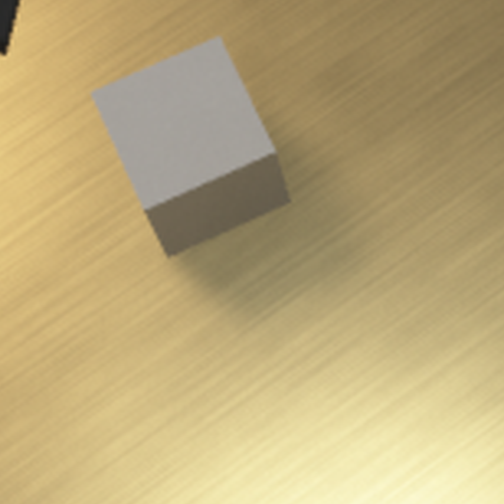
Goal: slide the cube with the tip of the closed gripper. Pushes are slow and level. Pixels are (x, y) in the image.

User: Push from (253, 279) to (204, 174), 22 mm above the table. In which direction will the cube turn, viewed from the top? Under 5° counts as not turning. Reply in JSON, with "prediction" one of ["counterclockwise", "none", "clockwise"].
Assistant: {"prediction": "none"}

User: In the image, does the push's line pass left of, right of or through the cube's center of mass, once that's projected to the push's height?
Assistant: Through it

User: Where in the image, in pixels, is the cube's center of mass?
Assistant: (193, 148)

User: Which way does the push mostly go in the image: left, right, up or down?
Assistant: up
